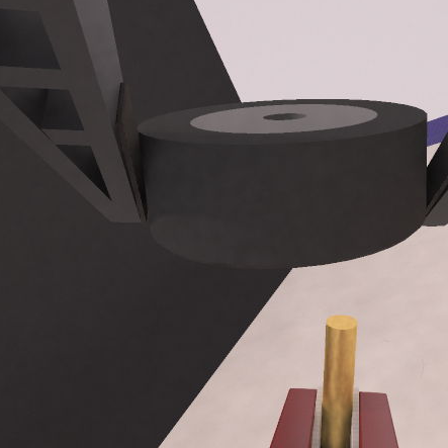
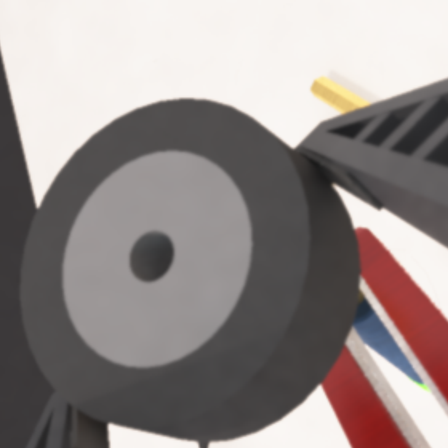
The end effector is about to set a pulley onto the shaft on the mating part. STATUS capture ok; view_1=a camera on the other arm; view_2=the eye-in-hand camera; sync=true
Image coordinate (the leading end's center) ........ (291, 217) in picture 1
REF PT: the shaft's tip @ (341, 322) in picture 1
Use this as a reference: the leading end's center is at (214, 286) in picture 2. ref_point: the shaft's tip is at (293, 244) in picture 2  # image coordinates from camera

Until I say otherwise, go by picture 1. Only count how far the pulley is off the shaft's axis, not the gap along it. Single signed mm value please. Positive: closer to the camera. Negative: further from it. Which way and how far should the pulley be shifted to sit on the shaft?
-10.3
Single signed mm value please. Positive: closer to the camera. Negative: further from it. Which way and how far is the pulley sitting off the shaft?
10.3
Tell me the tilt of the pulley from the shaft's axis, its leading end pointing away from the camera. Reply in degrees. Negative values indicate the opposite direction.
1
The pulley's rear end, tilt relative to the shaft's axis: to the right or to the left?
Left
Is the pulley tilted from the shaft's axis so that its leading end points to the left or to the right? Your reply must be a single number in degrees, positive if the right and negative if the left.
5
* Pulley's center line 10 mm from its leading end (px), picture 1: (287, 155)
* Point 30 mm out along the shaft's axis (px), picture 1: (350, 164)
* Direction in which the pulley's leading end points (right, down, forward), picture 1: [0.03, 0.96, 0.29]
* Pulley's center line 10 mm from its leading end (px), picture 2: (176, 268)
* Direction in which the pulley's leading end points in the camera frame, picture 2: [0.58, 0.28, 0.76]
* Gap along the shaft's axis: 23.3 mm
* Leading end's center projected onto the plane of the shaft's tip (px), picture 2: (279, 329)
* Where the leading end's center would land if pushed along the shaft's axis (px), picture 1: (287, 348)
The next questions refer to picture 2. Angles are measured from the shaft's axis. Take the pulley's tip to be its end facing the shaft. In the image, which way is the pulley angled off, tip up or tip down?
Tip up
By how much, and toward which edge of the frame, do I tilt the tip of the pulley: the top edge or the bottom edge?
3° toward the bottom edge
